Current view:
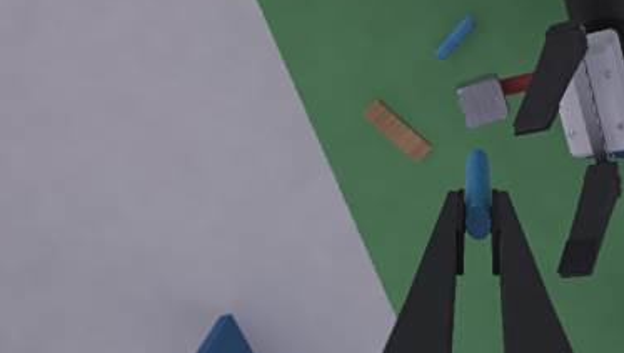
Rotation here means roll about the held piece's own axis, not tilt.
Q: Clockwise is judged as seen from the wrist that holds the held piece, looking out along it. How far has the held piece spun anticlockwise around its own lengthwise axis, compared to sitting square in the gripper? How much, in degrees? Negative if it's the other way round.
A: +5

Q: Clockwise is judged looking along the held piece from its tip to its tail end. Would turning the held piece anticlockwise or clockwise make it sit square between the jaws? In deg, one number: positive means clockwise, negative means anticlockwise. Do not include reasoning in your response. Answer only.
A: -5
